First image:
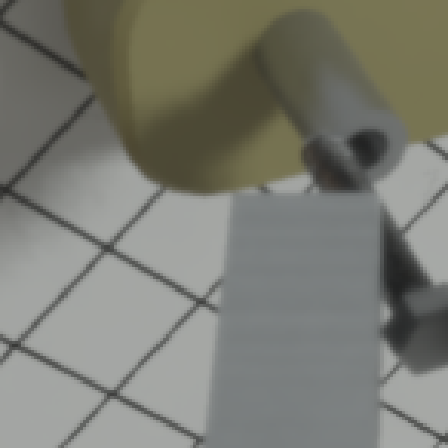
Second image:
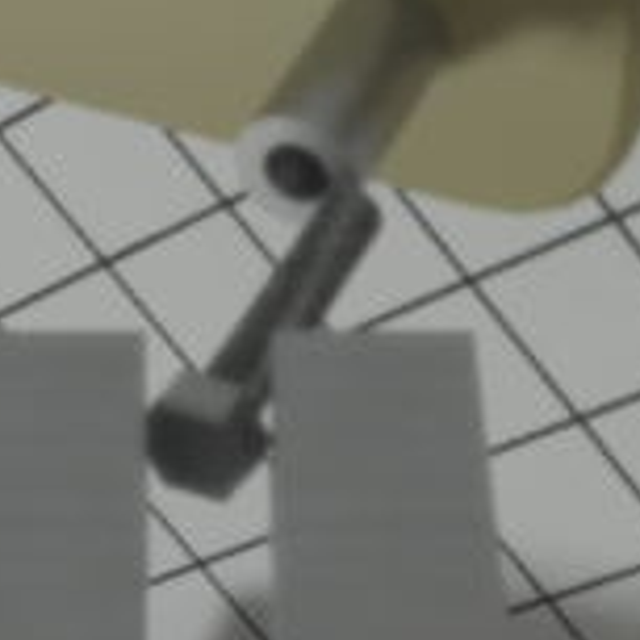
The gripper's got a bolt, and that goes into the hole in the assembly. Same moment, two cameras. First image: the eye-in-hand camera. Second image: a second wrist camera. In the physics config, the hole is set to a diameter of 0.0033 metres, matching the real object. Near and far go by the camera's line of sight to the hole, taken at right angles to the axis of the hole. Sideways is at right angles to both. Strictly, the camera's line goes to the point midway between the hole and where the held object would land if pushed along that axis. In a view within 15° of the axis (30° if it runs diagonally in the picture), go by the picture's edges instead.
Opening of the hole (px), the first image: (364, 150)
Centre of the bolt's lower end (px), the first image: (321, 148)
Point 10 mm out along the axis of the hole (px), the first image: (428, 246)
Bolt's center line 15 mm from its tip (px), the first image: (418, 309)
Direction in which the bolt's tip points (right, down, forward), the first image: [-0.40, -0.54, 0.74]
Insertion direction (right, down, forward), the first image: [-0.40, -0.50, 0.77]
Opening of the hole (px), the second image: (296, 173)
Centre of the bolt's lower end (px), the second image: (353, 212)
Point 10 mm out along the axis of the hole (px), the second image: (206, 307)
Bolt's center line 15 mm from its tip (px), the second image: (220, 411)
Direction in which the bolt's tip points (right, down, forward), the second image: [0.40, -0.49, 0.77]
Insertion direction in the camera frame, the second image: [0.40, -0.53, 0.75]
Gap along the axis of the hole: 0 mm
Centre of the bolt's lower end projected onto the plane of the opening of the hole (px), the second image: (355, 209)
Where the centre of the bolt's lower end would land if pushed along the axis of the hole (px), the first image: (320, 146)

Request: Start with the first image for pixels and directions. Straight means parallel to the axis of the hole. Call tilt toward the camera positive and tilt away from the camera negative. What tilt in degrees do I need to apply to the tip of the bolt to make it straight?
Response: -2°

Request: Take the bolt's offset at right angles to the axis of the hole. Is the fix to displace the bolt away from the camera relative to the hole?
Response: Yes
